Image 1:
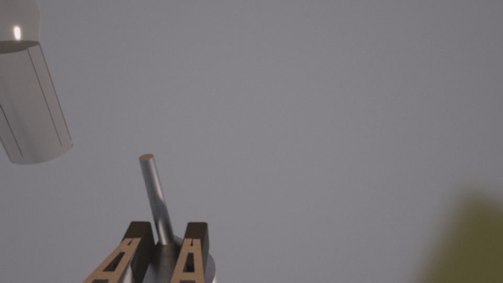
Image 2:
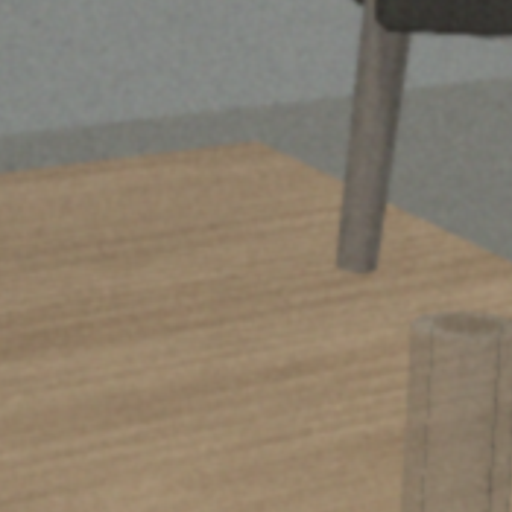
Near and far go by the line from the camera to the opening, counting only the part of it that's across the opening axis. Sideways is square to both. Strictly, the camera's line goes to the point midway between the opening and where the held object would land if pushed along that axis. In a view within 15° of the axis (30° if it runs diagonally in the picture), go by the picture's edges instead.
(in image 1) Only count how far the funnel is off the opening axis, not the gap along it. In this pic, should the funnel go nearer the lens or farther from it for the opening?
Nearer
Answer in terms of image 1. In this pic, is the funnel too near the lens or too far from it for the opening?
Too far
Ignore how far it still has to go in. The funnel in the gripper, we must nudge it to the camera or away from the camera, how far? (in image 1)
To the camera, 4.8 mm.
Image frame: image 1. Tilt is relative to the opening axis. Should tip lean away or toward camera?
toward
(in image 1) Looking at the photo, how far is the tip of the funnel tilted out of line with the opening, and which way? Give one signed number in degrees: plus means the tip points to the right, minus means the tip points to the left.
-2°
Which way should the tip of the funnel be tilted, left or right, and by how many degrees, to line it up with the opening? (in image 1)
Right, 2 degrees
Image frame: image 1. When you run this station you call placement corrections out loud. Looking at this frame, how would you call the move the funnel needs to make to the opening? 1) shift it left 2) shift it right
1
